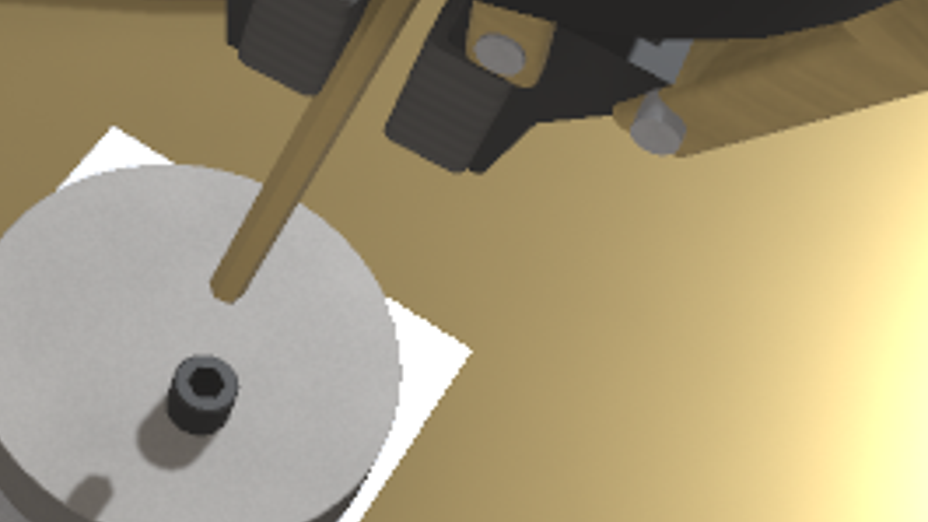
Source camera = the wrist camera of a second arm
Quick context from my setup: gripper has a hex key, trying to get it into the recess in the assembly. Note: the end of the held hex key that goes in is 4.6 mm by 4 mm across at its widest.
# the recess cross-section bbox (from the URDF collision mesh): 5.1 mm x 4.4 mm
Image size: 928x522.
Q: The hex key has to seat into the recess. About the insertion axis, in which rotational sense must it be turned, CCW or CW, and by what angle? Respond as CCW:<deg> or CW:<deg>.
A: CCW:11.3
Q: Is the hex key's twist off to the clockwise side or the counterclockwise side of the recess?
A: clockwise
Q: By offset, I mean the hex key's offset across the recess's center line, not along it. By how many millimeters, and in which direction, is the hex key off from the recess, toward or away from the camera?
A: 5 mm away from the camera
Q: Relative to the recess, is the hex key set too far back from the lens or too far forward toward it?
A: Too far back from the lens, 5 mm.
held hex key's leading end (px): [225, 289]
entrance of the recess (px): [206, 382]
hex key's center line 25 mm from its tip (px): [289, 179]
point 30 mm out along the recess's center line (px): [249, 256]
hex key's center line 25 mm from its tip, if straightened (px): [264, 172]
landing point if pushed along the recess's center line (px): [206, 346]
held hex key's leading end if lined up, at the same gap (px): [225, 326]
